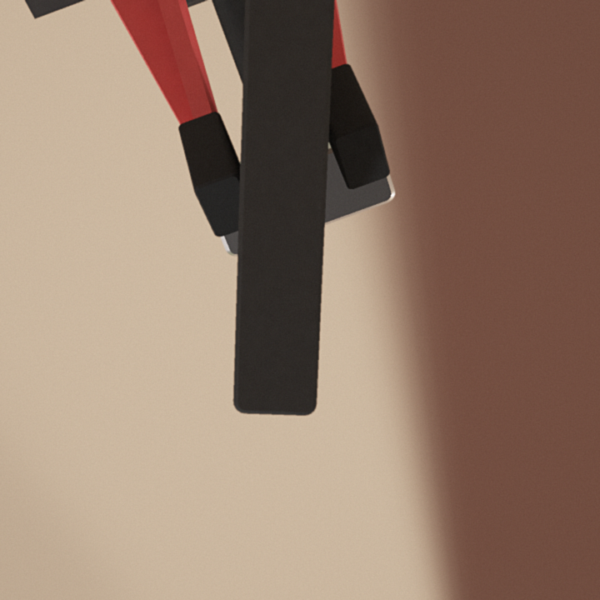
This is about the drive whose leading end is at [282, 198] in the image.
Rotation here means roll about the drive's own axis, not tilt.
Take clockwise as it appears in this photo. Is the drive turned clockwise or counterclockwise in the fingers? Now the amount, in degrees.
Clockwise, 22°
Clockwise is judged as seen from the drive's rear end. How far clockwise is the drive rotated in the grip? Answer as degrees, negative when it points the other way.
-22
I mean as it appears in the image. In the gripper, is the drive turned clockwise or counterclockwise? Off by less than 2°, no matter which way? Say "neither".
Clockwise
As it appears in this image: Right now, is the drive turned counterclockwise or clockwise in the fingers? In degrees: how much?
Clockwise, 22°
